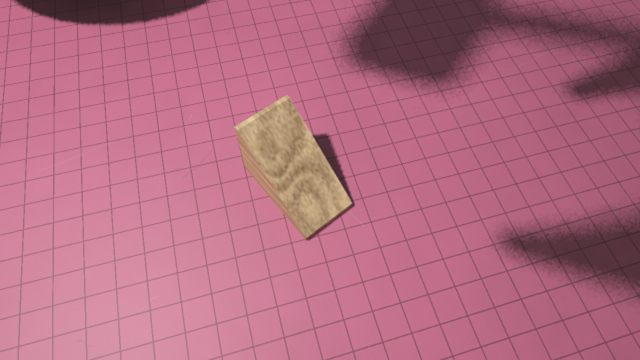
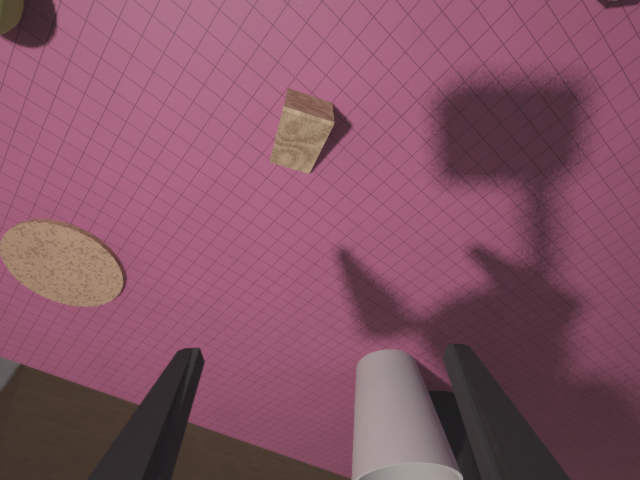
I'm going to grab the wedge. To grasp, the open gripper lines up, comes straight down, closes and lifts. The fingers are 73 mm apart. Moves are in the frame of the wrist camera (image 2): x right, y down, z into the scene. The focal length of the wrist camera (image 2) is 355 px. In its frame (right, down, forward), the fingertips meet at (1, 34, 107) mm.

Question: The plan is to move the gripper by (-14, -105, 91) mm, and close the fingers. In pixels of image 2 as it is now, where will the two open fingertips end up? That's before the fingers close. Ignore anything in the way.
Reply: (231, 112) and (361, 110)

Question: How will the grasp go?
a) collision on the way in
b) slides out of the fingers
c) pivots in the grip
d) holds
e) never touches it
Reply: d

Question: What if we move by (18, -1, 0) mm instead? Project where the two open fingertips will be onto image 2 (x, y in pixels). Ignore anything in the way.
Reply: (261, 350) and (502, 346)

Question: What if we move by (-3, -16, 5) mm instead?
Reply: (200, 297) and (430, 293)

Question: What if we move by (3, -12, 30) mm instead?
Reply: (235, 297) and (424, 294)

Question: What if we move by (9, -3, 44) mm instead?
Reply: (257, 314) and (428, 311)
